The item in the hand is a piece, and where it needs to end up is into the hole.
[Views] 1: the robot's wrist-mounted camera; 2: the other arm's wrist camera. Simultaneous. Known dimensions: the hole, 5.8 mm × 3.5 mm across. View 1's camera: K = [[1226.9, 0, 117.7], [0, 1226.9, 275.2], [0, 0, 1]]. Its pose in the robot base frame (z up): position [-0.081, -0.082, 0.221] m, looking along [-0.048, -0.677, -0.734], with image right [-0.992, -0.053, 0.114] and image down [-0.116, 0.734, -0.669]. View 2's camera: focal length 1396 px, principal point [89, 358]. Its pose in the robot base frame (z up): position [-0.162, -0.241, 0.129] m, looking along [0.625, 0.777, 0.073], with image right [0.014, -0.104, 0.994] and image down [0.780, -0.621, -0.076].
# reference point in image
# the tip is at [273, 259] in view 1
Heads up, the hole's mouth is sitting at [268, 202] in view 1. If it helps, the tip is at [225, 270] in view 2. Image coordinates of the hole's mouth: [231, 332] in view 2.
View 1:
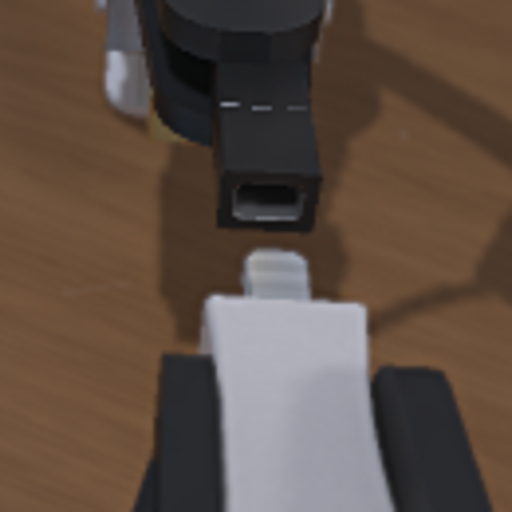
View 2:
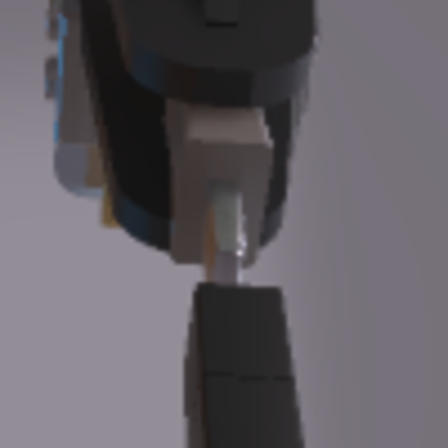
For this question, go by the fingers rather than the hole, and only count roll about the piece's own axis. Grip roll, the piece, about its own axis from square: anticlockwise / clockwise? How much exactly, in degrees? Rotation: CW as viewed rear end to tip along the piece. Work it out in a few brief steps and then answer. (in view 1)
Across its tip, its midline runs from [251, 258] to [295, 261]
Square in the fingers, that would run from [251, 258] to [295, 261]
So it's rolled about 0°
Answer: 0°

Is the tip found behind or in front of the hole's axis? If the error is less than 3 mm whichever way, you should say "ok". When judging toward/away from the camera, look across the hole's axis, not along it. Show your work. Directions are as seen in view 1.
View 1: tip at [273, 259], hole at [268, 202]
View 2: tip at [225, 270], hole at [231, 332]
Let g be the gap along the axis, d the offset away from view 1's camera, and s the offset to the right in view 1
s ≈ 0.0 mm
In view 1 it looks 4.8 mm out along the axis: 0.6 g + 0.8 d = 4.8
In view 2 it looks 0.0 mm across the axis (right is positive): -0.92 d + 0.38 s = 0.0
Solving: g = 8.0 mm, d = 0.0 mm
Answer: ok

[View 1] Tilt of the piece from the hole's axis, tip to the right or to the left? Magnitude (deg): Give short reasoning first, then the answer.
Tip at [273, 259]
20 mm back along its center line: [290, 438]
If it were straight, that would be at [290, 438]
The difference has a component of 0.0 px to the right
At about 14.23 px/mm, that's 0.0 / 14.23 = 0.0 mm
Its rear end leans asin(0.0 / 20) = 0° that way
Answer: 0°
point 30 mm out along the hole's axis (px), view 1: [292, 459]
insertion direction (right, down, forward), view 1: [0.04, -0.64, 0.77]
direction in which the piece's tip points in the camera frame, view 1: [0.04, -0.64, 0.77]
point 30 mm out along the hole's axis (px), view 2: [213, 131]
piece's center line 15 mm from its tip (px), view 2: [217, 171]
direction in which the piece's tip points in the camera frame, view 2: [-0.02, 0.63, -0.78]
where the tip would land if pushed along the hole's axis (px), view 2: [231, 332]
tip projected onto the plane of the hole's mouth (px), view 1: [268, 202]
